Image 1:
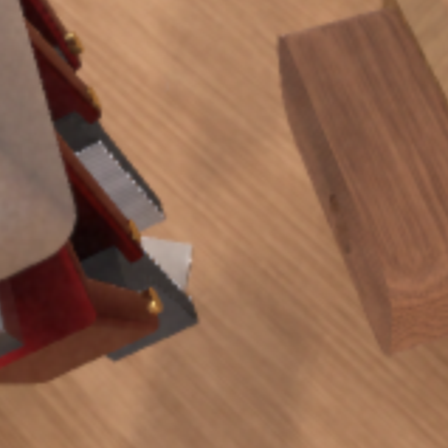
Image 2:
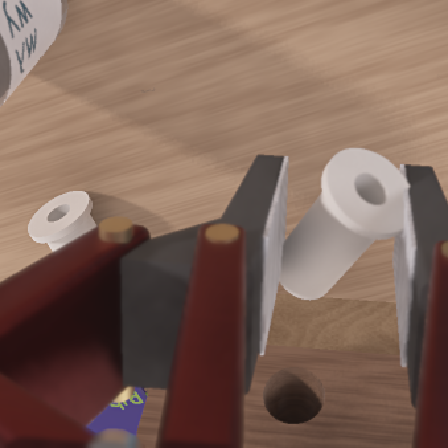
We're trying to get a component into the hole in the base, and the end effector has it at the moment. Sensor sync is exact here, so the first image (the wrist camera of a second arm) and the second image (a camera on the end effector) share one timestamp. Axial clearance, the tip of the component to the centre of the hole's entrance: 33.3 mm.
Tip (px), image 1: x=188, y=274
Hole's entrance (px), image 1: x=340, y=224
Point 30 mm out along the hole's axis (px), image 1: x=202, y=264
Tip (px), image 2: x=303, y=269
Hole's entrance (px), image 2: x=294, y=394
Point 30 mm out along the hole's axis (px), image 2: x=296, y=295
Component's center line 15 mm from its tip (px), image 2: x=337, y=228
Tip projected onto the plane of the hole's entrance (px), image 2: x=300, y=379
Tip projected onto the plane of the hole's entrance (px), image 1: x=338, y=230
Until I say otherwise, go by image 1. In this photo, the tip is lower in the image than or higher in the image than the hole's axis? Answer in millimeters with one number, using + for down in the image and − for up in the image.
+1.1
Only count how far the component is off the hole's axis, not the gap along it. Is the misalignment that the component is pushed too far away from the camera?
Yes
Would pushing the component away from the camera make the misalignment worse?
Yes
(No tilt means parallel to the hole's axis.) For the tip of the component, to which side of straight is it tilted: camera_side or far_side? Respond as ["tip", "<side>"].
["tip", "camera_side"]
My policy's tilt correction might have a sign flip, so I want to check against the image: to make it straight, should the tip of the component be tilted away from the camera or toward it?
The tip should be tilted away from the camera.
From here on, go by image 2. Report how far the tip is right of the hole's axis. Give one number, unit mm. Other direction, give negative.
+1.3
